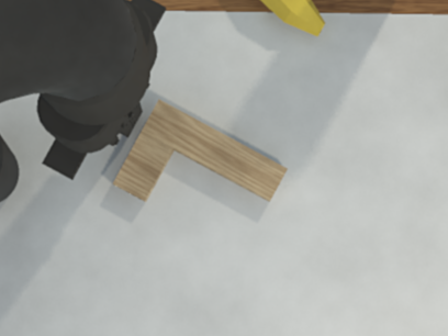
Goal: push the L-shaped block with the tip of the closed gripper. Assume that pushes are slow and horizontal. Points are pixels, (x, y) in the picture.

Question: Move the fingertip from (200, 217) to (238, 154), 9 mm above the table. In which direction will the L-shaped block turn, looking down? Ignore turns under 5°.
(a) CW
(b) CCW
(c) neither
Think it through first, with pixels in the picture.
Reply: In the picture, it goes mostly up.
The center of mass is at (194, 155).
The push's line passes right of the center of mass.
Pushing up, right of the center of mass, turns it counterclockwise.
Answer: b
